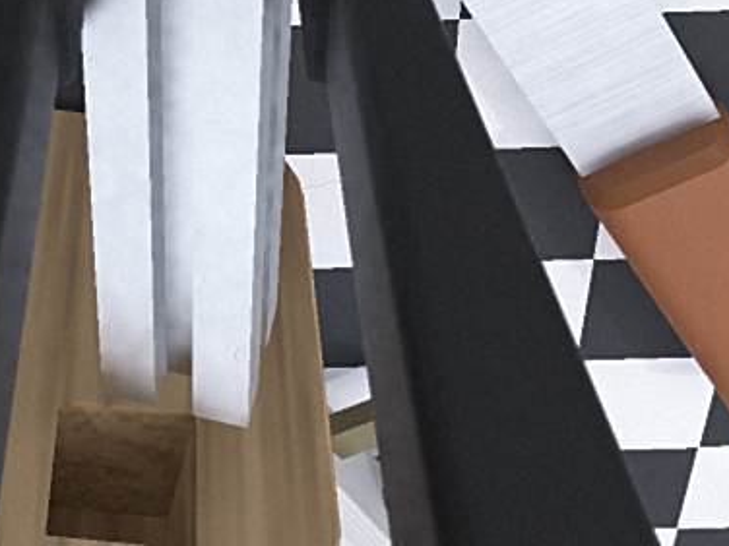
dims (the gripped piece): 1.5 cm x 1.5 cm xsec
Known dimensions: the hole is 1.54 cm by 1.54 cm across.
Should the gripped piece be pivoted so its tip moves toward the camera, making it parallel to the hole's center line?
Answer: yes
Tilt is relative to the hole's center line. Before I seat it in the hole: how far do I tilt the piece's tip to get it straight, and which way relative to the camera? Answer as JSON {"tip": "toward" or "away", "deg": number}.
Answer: {"tip": "toward", "deg": 2}
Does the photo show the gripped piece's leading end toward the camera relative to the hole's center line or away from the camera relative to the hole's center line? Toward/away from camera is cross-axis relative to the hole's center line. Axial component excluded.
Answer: away
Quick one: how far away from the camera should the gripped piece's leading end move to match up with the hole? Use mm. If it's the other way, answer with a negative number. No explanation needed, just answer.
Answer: -7
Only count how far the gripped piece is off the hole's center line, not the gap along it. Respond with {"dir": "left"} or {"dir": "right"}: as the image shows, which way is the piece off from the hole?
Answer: {"dir": "right"}
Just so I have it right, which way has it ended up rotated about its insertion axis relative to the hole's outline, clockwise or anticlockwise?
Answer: Clockwise
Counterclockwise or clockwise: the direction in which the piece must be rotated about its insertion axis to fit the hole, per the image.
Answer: counterclockwise
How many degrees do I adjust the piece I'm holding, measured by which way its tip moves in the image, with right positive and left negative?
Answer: -9°
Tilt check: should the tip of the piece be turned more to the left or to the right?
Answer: left
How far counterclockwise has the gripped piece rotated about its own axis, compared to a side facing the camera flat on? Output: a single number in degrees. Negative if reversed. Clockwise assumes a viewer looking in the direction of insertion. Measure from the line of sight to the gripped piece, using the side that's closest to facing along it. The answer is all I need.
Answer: -15
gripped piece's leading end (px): (192, 348)
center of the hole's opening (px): (125, 471)
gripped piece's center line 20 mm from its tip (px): (192, 213)
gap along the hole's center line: 13 mm
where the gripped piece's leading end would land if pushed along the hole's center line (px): (172, 426)
